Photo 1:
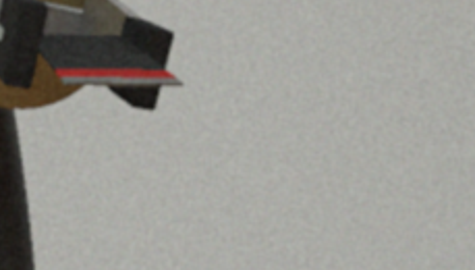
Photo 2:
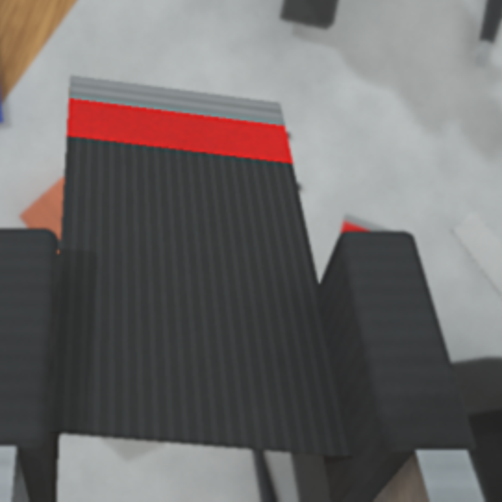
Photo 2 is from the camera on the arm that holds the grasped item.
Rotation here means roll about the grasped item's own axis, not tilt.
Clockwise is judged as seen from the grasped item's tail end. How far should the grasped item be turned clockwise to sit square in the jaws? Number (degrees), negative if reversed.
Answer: -10
